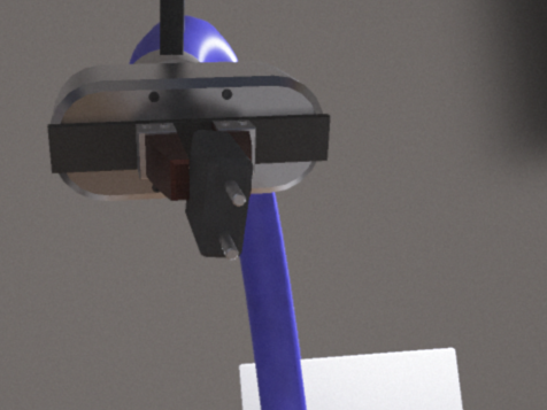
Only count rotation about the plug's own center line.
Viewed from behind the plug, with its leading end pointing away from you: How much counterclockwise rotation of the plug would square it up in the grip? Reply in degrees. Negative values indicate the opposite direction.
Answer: -6

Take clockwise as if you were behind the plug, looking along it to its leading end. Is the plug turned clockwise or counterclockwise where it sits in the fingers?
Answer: Counterclockwise

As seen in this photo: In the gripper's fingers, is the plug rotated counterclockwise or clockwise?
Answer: Clockwise

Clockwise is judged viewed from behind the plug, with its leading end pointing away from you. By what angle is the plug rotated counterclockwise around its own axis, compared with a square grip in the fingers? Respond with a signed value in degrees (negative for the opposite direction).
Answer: 6
